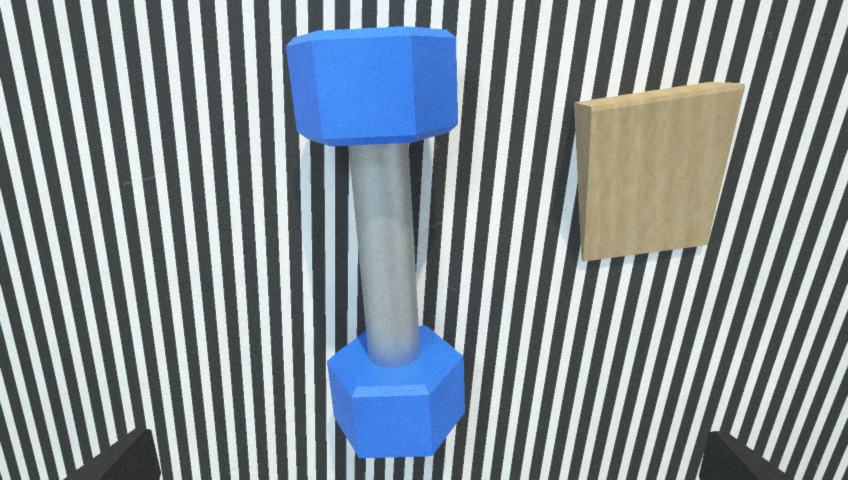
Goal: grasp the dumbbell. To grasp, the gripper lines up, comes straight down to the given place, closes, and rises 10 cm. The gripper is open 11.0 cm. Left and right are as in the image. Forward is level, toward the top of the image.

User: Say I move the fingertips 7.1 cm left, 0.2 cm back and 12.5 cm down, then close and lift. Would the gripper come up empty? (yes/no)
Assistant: yes

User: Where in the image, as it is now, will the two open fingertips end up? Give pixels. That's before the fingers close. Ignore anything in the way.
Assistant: (146, 246) and (393, 246)
